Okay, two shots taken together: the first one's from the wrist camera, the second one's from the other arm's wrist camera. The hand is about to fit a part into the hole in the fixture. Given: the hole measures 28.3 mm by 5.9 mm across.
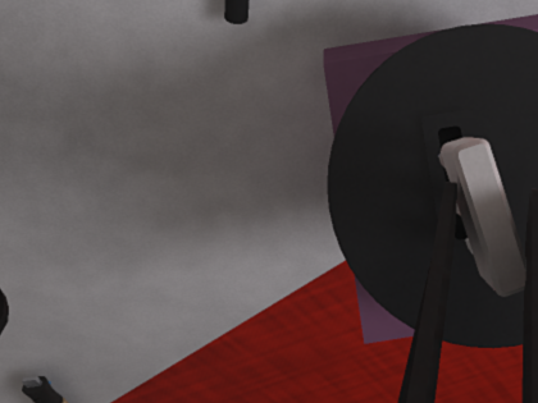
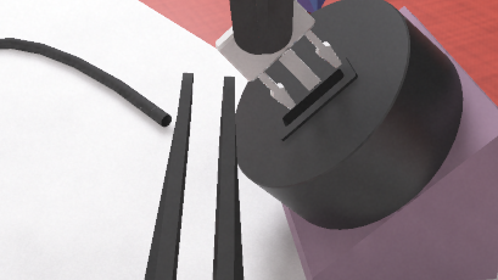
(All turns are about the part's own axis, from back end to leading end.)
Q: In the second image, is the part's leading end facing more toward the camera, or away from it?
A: Away
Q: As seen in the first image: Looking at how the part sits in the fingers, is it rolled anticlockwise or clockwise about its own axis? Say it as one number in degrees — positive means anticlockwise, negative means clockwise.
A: +22
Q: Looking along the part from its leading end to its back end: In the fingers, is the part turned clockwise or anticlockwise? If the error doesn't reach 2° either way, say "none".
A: Clockwise
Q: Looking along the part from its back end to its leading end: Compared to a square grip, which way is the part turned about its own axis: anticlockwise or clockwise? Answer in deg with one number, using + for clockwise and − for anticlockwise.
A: -22
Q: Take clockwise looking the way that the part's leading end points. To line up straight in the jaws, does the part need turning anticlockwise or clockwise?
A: Clockwise
